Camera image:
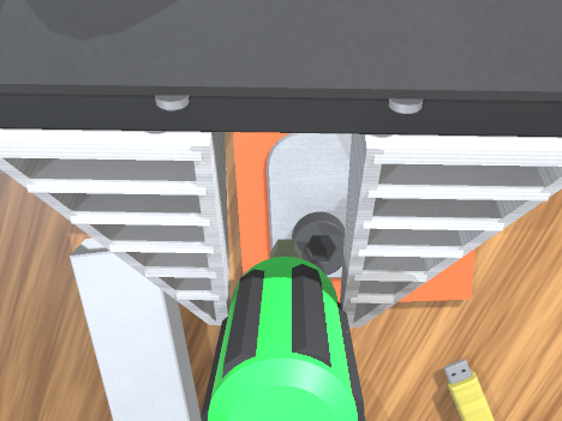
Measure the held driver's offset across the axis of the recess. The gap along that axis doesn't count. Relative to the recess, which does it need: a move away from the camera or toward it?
away

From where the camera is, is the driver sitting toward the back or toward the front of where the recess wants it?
front

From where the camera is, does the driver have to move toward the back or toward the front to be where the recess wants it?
back

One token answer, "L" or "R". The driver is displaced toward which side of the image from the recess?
L

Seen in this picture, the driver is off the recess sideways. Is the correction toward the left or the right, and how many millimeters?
Toward the right, 9.9 mm
